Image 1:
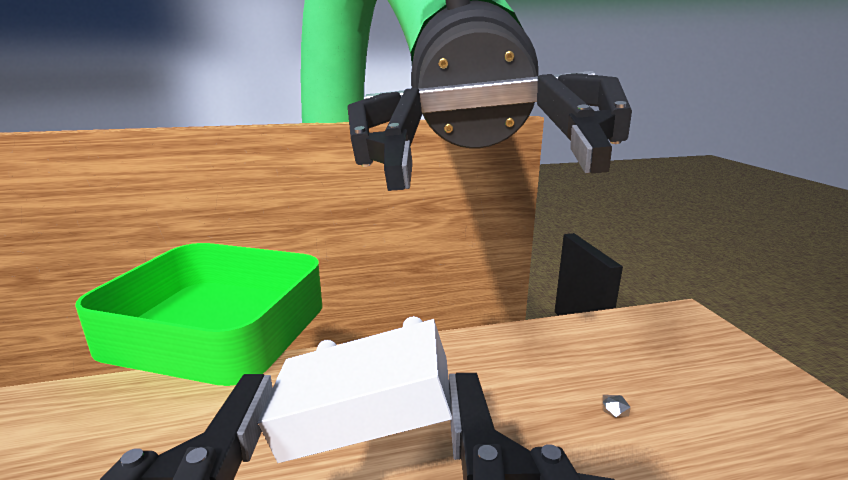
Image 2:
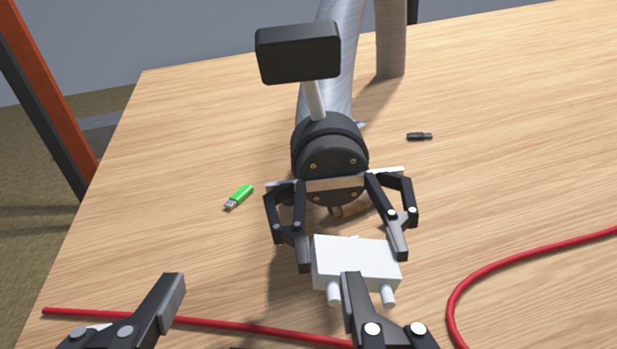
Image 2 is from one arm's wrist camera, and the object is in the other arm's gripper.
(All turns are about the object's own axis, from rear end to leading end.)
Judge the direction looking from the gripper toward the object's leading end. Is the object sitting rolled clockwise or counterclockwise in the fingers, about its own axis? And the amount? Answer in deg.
17 degrees counterclockwise
